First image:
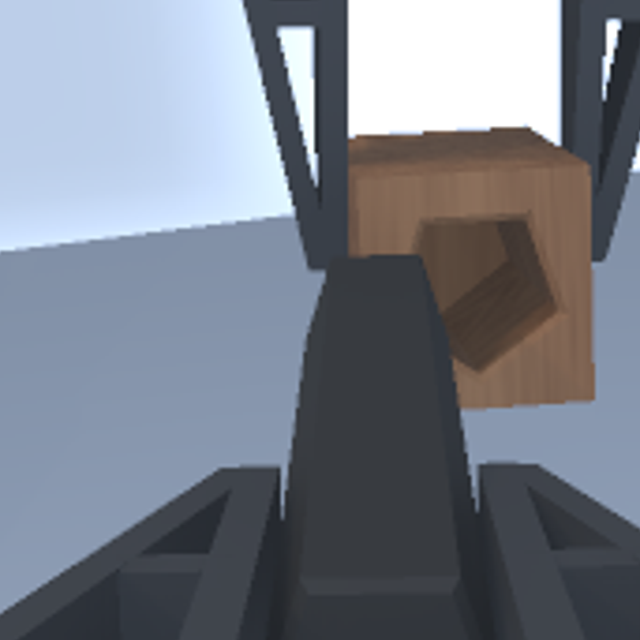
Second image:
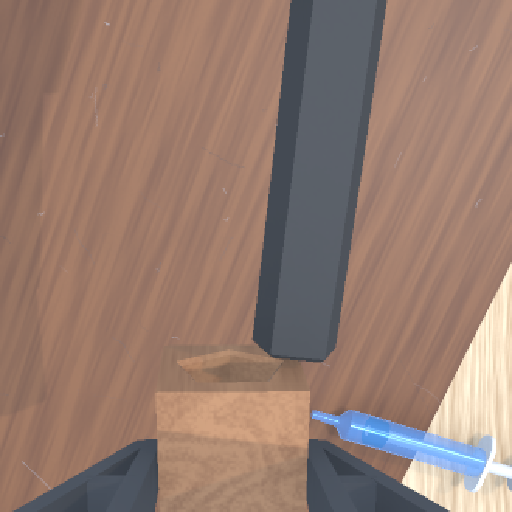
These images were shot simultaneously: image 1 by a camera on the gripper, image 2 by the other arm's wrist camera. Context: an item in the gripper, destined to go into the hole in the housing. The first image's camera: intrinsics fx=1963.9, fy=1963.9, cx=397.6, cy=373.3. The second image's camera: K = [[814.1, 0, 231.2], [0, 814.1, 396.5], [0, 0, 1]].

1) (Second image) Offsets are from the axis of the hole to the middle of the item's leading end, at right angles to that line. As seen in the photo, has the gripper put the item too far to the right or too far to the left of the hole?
It has put it too far to the right.

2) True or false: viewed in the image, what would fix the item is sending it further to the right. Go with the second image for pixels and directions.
False

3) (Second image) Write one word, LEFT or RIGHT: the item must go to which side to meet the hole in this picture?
LEFT

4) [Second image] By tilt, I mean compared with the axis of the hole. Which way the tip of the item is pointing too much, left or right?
It points too much to the left.

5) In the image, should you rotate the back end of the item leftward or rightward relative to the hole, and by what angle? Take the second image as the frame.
Leftward, 6°

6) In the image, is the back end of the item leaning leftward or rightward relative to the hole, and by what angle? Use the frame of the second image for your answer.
Rightward, 6°

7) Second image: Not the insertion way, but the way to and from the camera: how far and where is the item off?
1.5 mm too far from the camera

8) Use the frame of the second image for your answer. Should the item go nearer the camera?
Yes

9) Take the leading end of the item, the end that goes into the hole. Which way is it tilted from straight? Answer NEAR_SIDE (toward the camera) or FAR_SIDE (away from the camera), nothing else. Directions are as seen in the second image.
NEAR_SIDE

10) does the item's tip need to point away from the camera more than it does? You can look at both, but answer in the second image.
yes
